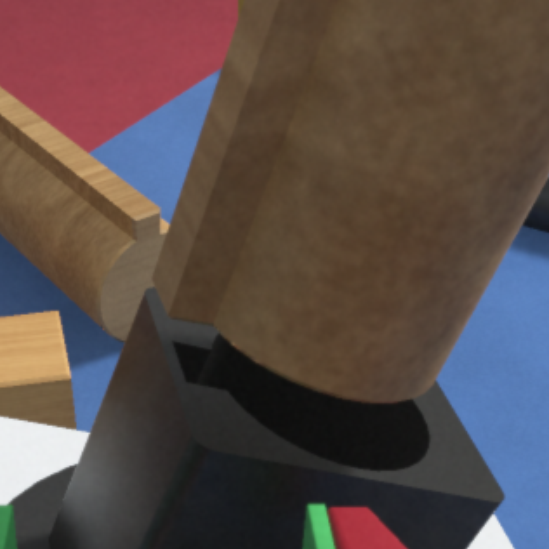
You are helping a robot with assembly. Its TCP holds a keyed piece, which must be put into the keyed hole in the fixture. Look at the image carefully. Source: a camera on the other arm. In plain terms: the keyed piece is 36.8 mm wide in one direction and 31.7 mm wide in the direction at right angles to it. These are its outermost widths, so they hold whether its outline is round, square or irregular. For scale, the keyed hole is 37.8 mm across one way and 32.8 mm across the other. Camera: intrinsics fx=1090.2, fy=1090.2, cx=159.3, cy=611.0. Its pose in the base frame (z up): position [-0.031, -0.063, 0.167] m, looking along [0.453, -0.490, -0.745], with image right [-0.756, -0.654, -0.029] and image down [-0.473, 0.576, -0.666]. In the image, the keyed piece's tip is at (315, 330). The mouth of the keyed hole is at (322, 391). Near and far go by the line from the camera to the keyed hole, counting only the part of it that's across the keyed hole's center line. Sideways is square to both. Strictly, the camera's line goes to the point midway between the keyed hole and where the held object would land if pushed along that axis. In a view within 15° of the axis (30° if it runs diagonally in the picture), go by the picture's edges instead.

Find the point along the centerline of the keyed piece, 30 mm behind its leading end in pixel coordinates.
(427, 83)
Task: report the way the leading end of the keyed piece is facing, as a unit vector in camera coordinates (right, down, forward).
[-0.30, 0.70, 0.64]
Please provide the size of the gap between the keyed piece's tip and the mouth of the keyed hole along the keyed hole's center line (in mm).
11 mm
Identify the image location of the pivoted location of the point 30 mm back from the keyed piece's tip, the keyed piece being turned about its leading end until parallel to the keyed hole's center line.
(440, 89)
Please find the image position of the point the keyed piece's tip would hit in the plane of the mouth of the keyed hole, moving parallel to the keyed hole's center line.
(276, 404)
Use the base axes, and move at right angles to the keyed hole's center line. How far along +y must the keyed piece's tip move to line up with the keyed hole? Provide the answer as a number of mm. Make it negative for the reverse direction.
-10
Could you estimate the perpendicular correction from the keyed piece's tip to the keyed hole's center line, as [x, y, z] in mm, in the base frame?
[-0.8, -9.7, -3.3]
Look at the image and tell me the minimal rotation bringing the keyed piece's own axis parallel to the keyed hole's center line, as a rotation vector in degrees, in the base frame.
[1, -3, -1]
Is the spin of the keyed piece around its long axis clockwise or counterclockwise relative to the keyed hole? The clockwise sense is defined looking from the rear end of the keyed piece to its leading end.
Counterclockwise
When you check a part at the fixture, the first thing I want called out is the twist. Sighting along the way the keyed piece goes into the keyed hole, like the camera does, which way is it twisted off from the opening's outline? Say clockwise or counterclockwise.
counterclockwise
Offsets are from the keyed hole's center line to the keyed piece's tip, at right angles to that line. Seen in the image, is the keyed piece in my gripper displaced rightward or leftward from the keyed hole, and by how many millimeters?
Leftward, 5 mm
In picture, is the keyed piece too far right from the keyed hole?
No
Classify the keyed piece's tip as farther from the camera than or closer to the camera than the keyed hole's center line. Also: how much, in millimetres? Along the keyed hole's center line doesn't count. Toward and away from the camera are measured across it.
Closer, 9 mm
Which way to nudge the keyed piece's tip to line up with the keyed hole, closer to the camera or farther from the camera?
Farther
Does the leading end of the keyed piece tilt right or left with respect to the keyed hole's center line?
Right
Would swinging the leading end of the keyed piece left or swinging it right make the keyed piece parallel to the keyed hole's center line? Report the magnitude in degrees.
Left, 3°
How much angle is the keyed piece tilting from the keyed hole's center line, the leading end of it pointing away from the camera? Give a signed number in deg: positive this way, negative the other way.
0
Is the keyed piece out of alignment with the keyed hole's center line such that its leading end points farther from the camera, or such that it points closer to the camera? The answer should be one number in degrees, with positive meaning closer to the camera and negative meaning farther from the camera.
0
